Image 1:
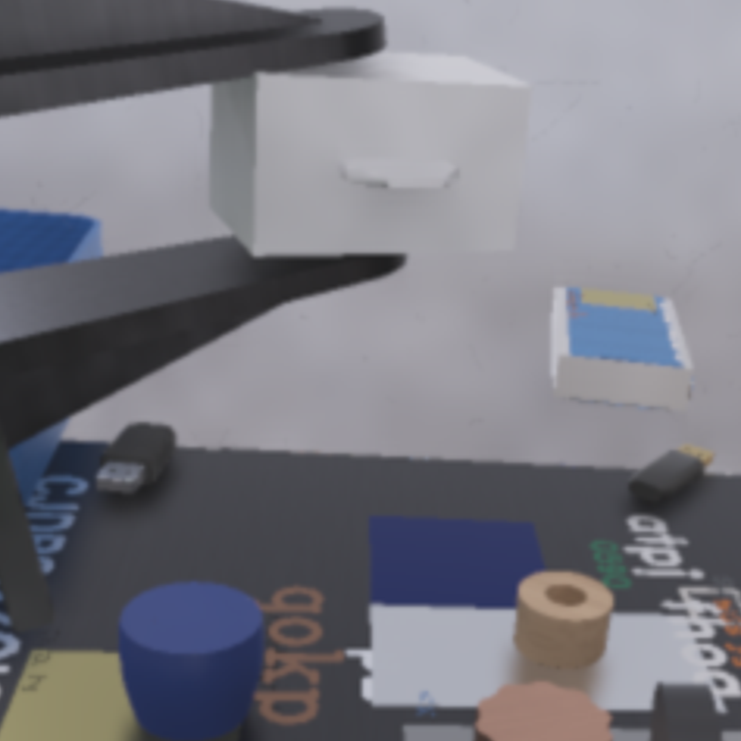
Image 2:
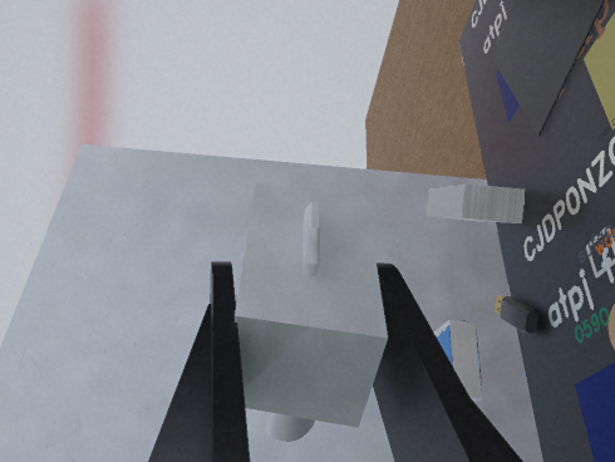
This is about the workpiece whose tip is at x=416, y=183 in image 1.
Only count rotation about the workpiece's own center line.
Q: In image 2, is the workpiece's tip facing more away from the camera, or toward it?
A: Toward

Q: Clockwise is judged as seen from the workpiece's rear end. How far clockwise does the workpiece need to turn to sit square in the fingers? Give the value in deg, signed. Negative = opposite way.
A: 10
